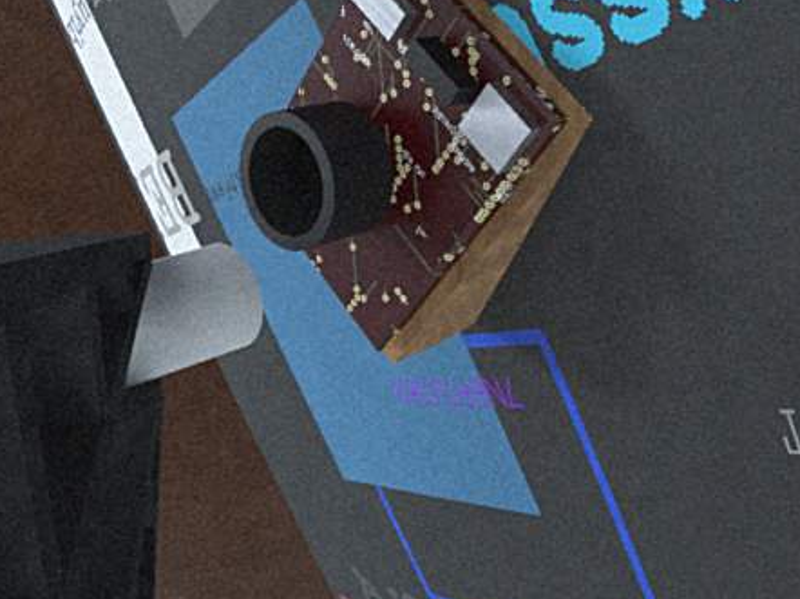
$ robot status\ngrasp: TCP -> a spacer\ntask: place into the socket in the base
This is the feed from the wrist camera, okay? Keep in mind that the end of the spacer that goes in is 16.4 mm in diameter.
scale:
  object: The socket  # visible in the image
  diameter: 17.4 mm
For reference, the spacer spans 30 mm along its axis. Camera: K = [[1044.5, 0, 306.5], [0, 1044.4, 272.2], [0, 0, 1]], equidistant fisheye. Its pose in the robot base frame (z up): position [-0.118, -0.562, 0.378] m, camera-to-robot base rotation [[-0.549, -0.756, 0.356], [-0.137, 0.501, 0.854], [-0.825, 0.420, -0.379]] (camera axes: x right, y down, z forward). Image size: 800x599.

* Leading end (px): [227, 295]
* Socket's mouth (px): [284, 181]
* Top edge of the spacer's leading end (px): [213, 244]
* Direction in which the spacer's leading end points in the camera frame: [0.73, -0.23, 0.64]
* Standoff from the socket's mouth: 11 mm
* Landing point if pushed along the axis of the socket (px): [280, 279]
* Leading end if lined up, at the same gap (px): [229, 194]
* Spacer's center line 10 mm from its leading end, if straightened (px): [175, 312]
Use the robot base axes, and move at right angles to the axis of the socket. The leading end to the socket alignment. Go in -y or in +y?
-y
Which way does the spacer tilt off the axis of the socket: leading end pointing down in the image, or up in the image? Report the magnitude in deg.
0.0 degrees
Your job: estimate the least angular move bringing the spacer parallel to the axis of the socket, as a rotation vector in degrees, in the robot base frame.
[0, 0, 0]
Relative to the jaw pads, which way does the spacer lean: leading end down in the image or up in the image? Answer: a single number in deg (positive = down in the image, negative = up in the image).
0.0
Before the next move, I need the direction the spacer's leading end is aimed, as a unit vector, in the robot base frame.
[0.00, 0.33, -0.94]
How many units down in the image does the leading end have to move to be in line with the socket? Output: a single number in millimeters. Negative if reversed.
-15
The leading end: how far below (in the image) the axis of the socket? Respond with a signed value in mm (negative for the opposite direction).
15
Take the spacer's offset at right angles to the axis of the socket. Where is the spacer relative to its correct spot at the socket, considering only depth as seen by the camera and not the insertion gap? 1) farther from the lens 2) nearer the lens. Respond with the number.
1
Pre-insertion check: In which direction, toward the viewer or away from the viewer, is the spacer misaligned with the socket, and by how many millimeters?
Away from the viewer, 7 mm
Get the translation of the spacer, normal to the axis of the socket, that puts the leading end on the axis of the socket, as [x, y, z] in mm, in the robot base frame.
[8.7, -13.0, -4.6]
